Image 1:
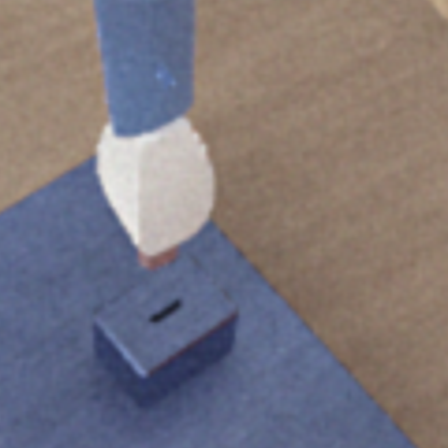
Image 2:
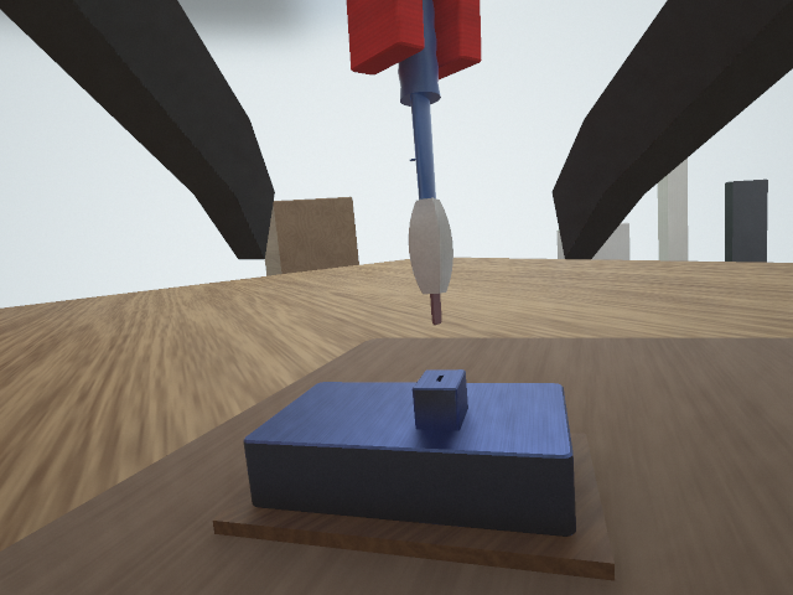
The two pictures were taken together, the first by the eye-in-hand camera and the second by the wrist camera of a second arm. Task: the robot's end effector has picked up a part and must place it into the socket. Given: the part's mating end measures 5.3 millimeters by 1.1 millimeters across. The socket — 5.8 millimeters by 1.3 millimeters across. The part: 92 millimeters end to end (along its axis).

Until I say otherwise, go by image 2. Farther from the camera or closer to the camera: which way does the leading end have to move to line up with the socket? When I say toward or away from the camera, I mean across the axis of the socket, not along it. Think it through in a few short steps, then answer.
Image 2: leading end at (436, 324), socket at (439, 378)
Image 1: leading end at (161, 262), socket at (166, 311)
Let g be the gap along the axis, d the offset away from image 2's camera, and s the offset to the right in image 2
s ≈ 0.4 mm
In image 2 it looks 14.3 mm out along the axis: 0.95 g + 0.31 d = 14.3
In image 1 it looks 6.0 mm out along the axis: 0.47 g - 0.72 d + 0.51 s = 6.0
Solving: g = 14.6 mm, d = 1.5 mm
Final answer: Closer
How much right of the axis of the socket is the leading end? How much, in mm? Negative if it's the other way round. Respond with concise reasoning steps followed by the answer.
Leading end at (436, 324), socket at (439, 378)
Gap along the axis ≈ 14.5 mm
Pushed straight in, it lands at (441, 376)
Its miss has a component of 1.4 px right
Scale that way ≈ 3.7 px/mm
Offset = 1.4 / 3.7 = 0.4 mm
Final answer: 0.4
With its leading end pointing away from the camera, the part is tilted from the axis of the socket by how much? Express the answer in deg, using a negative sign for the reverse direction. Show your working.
Leading end at (436, 324)
50 mm back along its center line: (423, 135)
If it were straight, that would be at (421, 131)
The difference has a component of 3.3 px farther from the camera
At about 0.76 px/mm, that's 3.3 / 0.76 = 4.3 mm
Its tail end leans asin(4.3 / 50) = 5° that way, so its leading end points closer to the camera
Final answer: -5
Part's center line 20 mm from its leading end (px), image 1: (156, 181)
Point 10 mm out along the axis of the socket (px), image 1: (169, 274)
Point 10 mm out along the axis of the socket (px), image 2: (436, 342)
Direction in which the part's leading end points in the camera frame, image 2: [0.08, 1.00, 0.05]
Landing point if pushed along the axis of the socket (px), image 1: (157, 317)
